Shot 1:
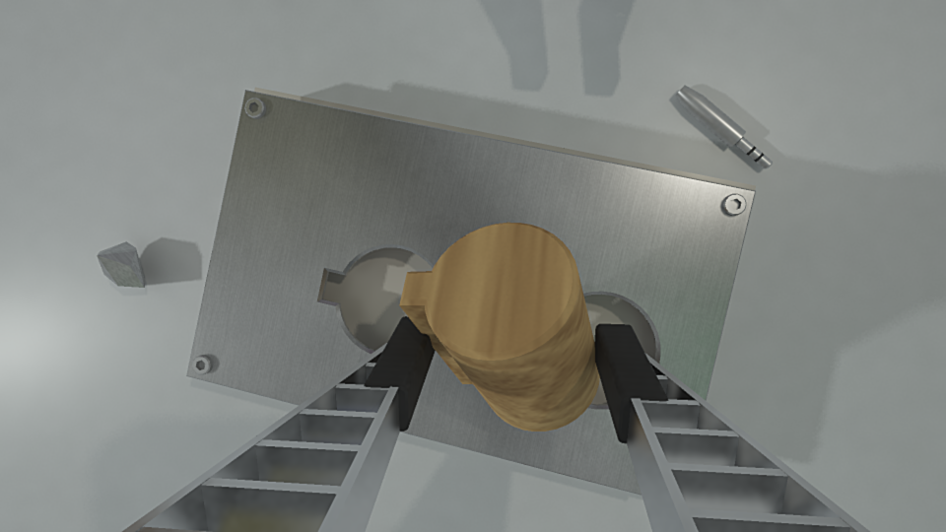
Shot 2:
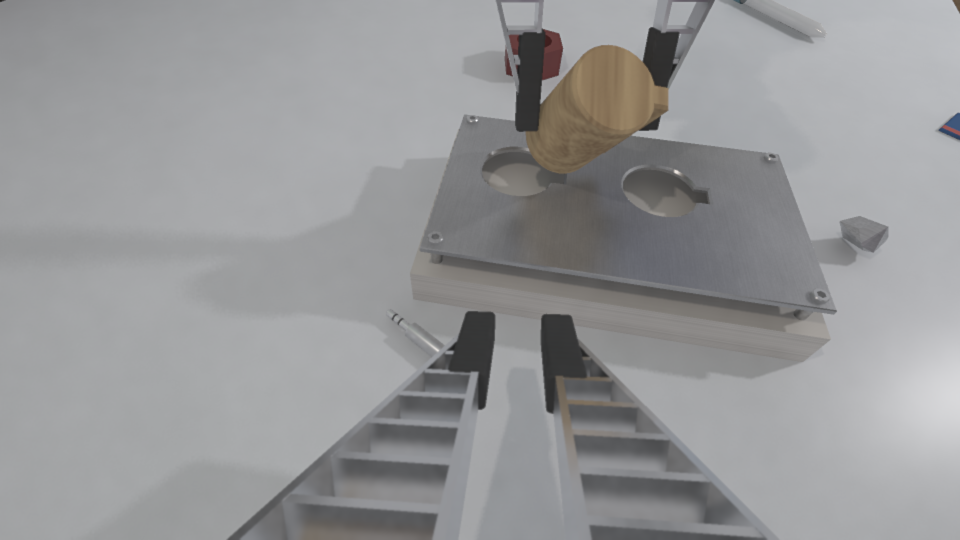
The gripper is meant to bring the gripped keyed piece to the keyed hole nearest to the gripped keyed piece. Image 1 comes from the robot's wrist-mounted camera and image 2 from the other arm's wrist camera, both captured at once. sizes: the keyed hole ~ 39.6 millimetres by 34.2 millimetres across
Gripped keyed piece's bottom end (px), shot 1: [540, 373]
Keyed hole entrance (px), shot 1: [599, 350]
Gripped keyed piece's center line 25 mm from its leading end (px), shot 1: [522, 335]
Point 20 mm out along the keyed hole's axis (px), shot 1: [608, 362]
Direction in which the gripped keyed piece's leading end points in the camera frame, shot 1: [0.28, 0.53, 0.80]
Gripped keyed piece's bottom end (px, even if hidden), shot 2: [559, 138]
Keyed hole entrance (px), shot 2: [517, 170]
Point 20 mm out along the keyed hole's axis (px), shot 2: [522, 134]
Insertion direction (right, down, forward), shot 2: [-0.03, 0.62, 0.78]
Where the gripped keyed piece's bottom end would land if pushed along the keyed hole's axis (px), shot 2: [554, 163]
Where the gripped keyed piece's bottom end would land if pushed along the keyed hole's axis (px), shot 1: [539, 364]
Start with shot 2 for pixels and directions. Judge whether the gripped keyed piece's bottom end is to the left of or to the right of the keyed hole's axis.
Right
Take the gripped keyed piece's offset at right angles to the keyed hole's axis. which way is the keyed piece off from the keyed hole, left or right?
right
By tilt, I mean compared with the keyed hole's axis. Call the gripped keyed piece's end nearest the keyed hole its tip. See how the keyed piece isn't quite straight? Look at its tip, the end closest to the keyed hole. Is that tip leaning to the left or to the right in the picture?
Left
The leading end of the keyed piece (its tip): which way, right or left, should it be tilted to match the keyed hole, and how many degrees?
Right, 18°
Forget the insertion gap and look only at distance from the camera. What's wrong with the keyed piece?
Too far from the camera.
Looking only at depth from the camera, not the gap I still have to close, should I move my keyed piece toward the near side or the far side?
Toward the near side.
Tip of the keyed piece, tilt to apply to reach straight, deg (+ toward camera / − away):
30°
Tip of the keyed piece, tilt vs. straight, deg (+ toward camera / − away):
-30°
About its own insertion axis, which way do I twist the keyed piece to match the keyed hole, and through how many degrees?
Clockwise, through 11 degrees.
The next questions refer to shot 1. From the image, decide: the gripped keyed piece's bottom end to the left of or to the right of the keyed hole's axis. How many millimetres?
18 mm left
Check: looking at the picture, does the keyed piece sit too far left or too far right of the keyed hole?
Too far left
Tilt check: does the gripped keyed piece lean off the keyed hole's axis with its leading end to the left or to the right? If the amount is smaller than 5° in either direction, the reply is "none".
Right
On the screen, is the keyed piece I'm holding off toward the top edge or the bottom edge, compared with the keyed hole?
bottom
